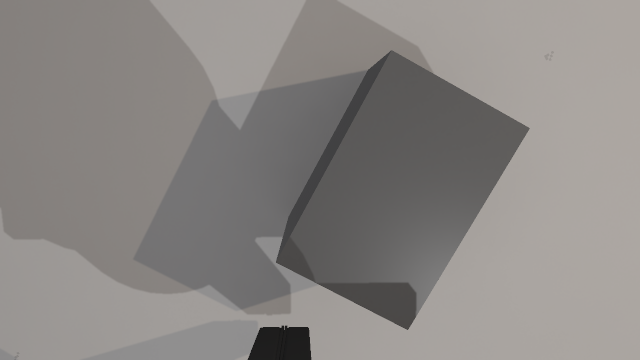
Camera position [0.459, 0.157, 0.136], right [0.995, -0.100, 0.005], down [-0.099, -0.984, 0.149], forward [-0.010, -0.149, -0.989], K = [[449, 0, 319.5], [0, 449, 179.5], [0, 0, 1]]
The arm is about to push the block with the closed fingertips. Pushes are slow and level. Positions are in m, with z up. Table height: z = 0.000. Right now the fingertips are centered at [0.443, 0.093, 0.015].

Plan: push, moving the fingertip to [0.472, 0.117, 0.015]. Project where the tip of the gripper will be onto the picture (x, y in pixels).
[377, 251]

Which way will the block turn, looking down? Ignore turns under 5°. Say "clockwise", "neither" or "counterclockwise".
counterclockwise
